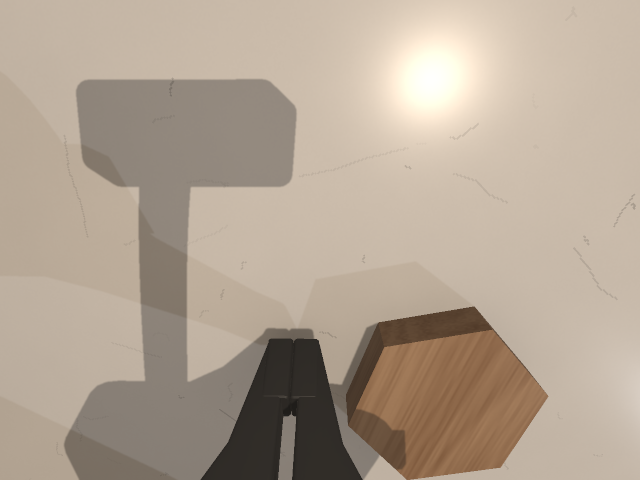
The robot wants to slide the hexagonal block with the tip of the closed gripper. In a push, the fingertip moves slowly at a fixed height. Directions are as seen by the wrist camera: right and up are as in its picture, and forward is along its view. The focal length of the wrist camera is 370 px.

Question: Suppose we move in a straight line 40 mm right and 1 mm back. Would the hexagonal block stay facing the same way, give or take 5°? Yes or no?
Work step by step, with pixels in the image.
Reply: The push goes from (294, 348) to (408, 349).
In the image, it goes mostly right.
The center of mass is at (439, 395). Projected to the push's height, it's at (438, 391).
The push's line passes above the center of mass.
Pushing right, above the center of mass, turns it clockwise.
Answer: No
